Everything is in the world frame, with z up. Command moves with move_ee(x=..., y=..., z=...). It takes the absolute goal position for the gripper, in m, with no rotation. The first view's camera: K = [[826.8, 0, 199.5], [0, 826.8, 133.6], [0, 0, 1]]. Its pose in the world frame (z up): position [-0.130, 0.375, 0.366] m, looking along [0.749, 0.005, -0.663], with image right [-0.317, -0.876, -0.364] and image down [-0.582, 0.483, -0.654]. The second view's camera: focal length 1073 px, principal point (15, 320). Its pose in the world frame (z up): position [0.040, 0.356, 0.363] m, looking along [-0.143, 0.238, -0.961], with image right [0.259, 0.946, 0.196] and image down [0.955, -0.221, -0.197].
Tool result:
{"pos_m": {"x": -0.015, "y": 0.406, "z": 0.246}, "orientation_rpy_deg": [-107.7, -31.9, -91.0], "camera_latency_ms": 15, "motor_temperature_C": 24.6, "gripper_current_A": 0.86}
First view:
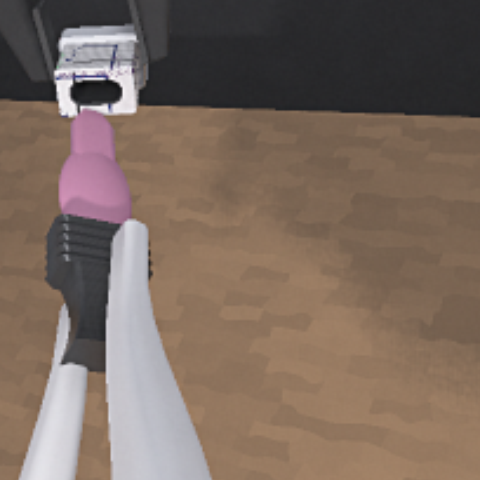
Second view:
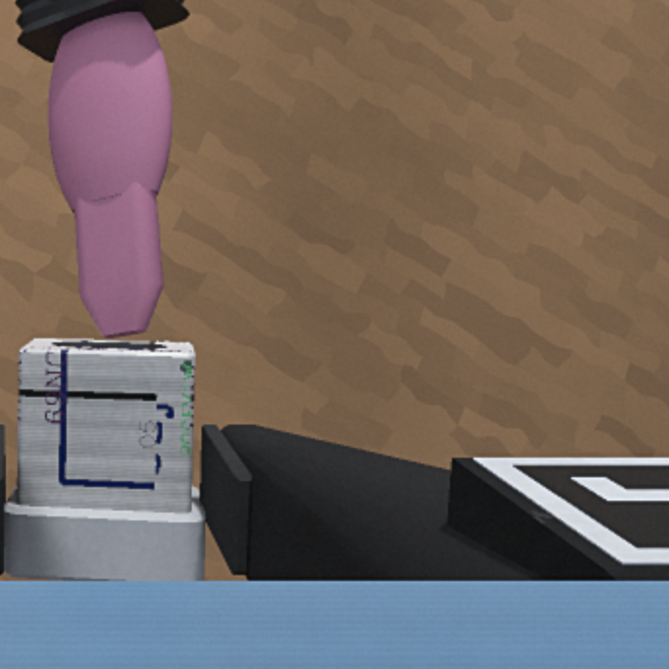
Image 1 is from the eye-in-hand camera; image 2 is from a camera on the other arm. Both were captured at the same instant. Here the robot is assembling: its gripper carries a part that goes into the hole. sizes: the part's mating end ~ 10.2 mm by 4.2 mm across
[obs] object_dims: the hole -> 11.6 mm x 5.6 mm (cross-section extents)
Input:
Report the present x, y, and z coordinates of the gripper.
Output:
{"x": -0.015, "y": 0.406, "z": 0.246}
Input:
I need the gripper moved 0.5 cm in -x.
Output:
move_ee(x=-0.020, y=0.406, z=0.246)
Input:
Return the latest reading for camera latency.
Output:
15 ms
